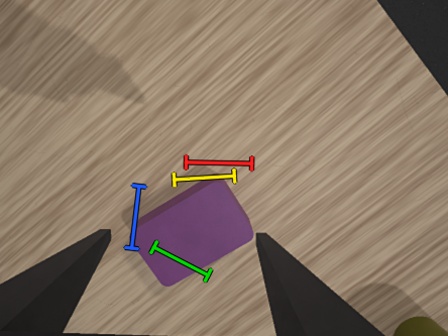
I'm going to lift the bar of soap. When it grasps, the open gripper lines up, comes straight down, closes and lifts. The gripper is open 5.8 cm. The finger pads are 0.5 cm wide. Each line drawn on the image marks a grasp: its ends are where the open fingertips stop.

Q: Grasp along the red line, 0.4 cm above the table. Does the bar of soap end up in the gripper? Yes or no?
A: No
